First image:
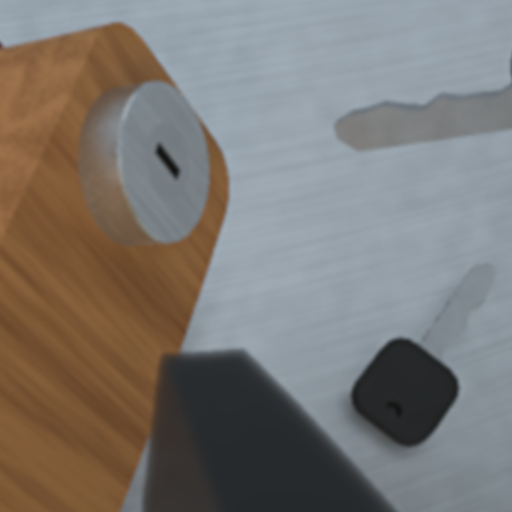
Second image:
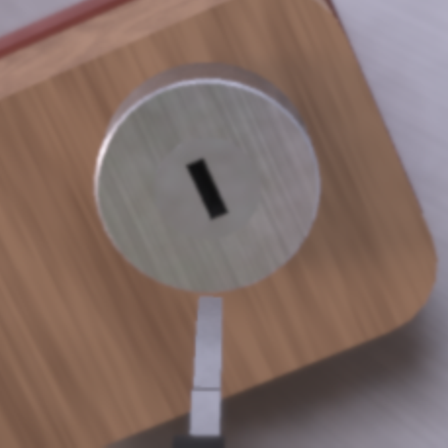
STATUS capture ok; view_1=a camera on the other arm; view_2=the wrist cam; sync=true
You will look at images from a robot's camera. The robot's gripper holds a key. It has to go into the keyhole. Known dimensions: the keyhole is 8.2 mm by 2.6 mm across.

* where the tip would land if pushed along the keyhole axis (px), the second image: (209, 181)
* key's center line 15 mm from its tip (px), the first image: (423, 116)

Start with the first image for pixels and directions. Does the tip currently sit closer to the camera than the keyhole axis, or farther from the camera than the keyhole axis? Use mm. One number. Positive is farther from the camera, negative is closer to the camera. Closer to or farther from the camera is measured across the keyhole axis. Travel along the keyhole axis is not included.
-0.2

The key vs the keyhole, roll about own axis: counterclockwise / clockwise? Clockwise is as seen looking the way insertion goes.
clockwise

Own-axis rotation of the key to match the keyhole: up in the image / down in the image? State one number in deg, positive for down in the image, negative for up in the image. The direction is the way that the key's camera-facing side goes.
24
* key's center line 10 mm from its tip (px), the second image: (208, 366)
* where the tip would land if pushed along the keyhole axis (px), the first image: (166, 155)
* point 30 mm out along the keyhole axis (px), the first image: (320, 138)
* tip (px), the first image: (337, 129)
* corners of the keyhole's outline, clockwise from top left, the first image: (158, 141), (180, 170), (176, 181), (154, 152)
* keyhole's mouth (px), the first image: (167, 161)
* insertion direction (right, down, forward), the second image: [0.01, -0.17, 0.99]

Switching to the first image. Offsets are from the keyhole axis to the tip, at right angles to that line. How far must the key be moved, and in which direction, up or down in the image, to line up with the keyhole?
1.1 mm down

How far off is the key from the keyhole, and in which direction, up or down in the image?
1.1 mm up
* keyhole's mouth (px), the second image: (207, 189)

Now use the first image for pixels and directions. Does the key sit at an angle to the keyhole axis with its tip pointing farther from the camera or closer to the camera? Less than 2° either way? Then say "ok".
ok

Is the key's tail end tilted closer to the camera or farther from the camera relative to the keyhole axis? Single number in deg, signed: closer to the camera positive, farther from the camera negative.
1
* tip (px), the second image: (211, 308)
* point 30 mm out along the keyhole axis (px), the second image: (208, 301)

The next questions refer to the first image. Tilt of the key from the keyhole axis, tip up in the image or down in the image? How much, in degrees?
1° up

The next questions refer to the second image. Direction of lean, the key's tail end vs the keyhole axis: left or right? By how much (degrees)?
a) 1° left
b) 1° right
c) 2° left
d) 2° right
c

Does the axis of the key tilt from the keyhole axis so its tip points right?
yes

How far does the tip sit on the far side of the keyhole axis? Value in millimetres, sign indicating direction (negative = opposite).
-1.0

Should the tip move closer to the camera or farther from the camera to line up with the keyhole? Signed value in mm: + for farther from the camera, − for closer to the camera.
1.0
